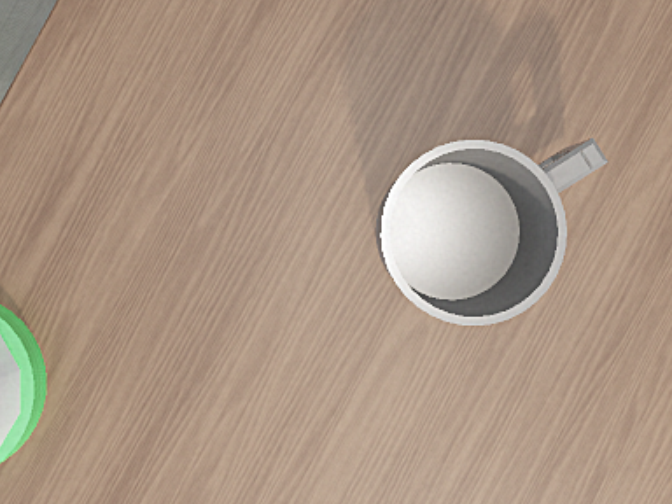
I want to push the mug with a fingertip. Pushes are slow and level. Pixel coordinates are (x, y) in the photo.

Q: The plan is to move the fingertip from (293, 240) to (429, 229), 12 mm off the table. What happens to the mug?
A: It slides along with almost no turn.

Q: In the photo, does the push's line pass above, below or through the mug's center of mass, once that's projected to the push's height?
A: Through it

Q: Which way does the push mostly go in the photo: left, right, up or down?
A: right
